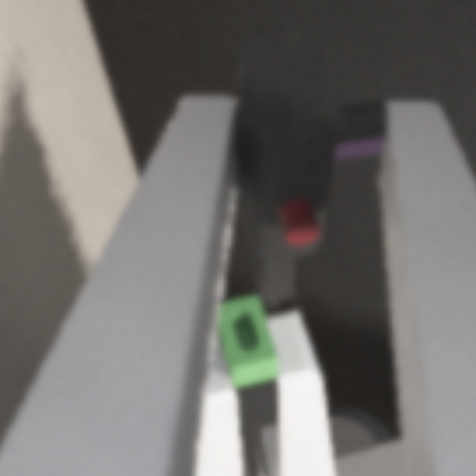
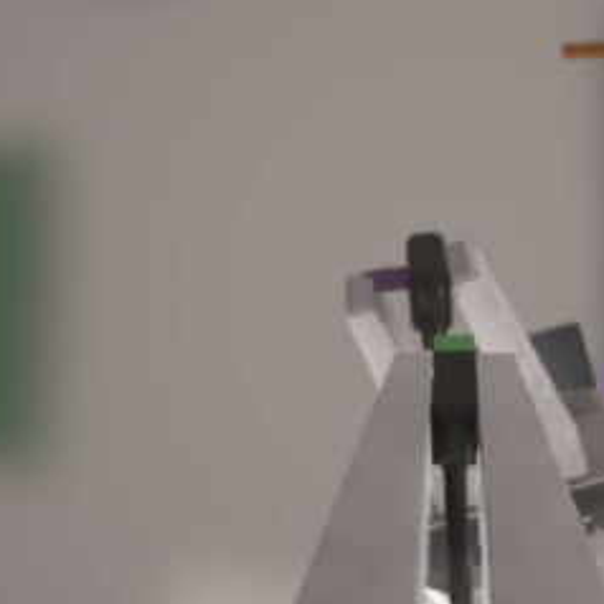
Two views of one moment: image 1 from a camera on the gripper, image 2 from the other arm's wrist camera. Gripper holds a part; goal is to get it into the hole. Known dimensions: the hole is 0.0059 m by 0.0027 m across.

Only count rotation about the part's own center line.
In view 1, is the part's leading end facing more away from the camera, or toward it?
away

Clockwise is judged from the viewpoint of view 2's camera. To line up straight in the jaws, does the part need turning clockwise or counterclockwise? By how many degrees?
15° counterclockwise
